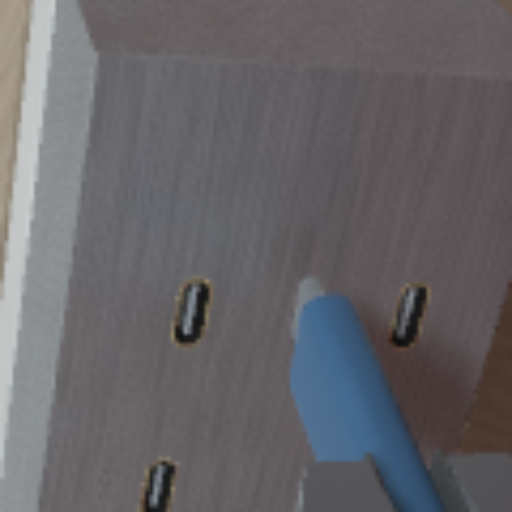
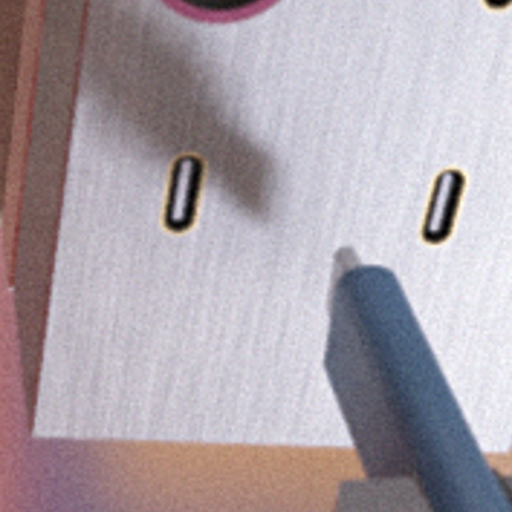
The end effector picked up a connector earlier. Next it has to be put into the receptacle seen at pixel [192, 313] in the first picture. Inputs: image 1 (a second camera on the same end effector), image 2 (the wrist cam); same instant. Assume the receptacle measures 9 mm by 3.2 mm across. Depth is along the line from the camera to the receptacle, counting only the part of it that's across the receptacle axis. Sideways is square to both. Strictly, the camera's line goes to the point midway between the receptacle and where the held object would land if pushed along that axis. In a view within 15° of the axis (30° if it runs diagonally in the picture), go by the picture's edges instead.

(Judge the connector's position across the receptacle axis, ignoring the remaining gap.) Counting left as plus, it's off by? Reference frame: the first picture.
-12.1 mm

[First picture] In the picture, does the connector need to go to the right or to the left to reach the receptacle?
It needs to go to the left.

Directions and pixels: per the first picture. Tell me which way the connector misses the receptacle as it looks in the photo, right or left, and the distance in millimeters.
Right, 12.1 millimeters
